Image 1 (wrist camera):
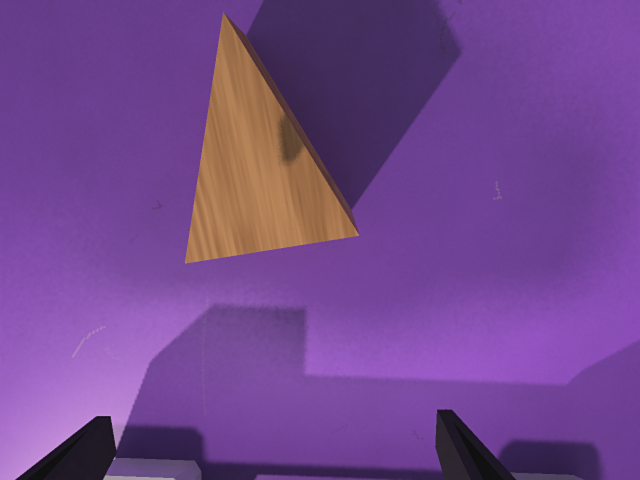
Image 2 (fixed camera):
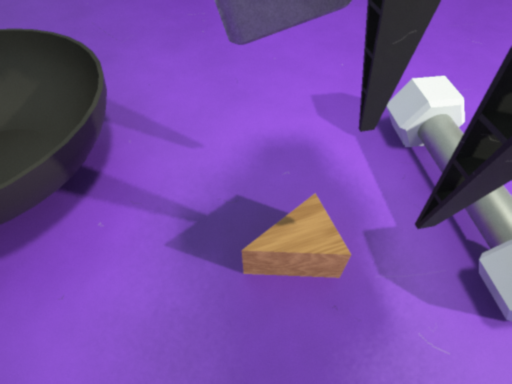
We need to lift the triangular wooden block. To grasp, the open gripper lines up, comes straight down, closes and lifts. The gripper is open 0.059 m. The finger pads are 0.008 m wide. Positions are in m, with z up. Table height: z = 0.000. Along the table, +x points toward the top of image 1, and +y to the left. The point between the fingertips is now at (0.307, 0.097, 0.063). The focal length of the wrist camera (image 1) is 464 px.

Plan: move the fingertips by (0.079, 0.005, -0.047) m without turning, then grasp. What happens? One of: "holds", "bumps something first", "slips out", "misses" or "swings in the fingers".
holds

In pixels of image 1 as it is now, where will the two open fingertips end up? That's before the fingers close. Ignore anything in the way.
(139, 18) and (388, 11)

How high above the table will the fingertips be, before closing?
0.016 m

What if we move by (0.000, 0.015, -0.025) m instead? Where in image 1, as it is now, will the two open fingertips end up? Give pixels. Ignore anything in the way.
(94, 365) and (346, 359)

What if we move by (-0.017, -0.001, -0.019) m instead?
(160, 441) and (413, 436)

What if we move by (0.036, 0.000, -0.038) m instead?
(164, 201) and (408, 195)

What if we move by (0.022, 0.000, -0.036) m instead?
(166, 260) and (406, 254)

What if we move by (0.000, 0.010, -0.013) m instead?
(91, 392) and (371, 386)

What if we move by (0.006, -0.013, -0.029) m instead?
(215, 333) and (462, 327)
